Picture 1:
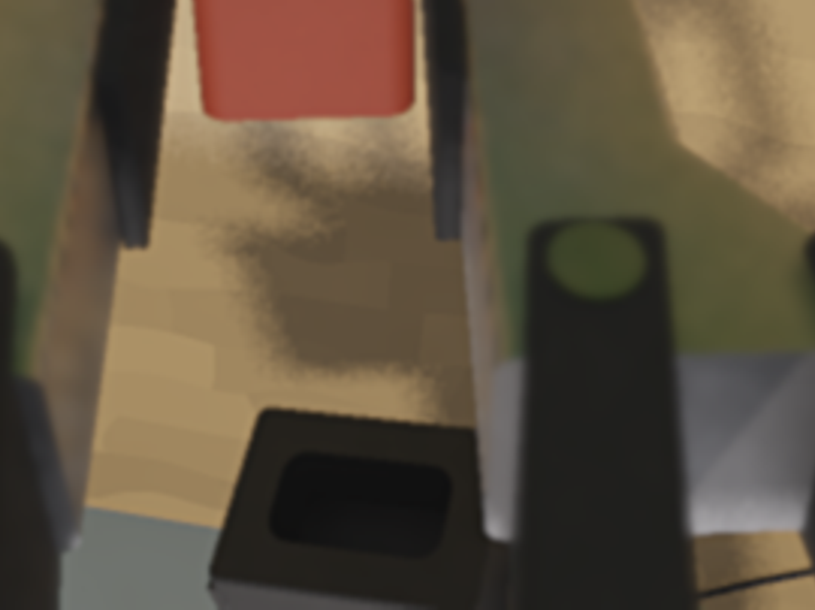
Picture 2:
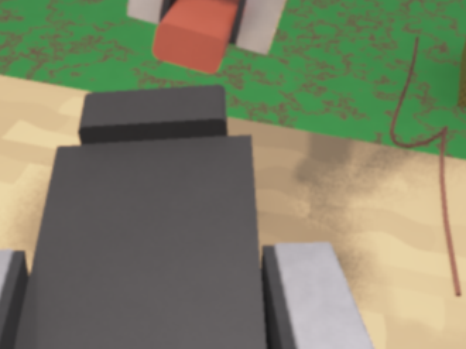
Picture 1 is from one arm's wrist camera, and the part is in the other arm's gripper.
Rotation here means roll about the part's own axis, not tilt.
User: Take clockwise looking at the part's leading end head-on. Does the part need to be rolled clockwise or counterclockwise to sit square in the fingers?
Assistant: Counterclockwise
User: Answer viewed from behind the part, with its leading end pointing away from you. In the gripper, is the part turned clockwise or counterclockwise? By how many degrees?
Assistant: 4 deg counterclockwise
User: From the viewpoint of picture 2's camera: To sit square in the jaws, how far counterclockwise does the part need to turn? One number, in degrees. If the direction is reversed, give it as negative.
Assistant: -4
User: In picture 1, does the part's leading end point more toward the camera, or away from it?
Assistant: Toward
